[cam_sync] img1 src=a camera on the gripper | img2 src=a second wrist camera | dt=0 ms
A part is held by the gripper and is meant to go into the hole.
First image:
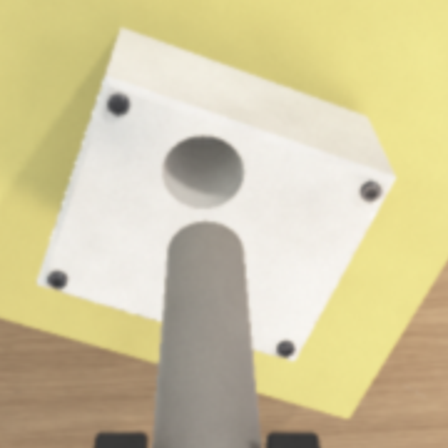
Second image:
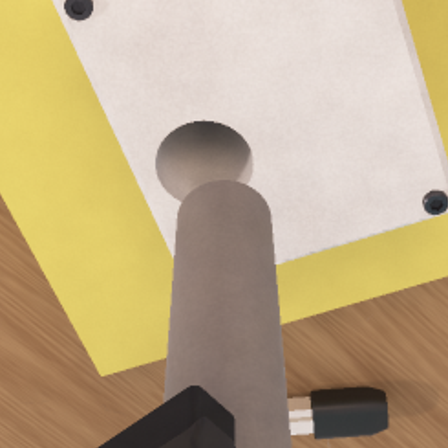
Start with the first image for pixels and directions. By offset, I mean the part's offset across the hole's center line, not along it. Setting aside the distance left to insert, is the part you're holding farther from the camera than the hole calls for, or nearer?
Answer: Farther
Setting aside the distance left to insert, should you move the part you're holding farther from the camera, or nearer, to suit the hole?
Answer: Nearer
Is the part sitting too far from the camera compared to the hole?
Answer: Yes
